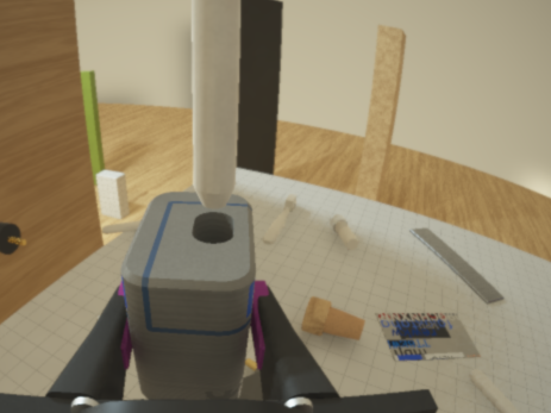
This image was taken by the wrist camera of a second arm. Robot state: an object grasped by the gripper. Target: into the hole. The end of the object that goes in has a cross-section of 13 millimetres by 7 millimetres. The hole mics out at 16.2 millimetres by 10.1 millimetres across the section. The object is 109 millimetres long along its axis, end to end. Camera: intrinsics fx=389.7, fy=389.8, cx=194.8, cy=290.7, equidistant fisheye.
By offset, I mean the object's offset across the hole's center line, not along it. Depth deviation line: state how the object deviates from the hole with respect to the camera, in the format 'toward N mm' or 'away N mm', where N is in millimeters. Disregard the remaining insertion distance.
toward 20.5 mm

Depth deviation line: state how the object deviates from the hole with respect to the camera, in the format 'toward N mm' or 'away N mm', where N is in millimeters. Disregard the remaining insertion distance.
toward 20.5 mm
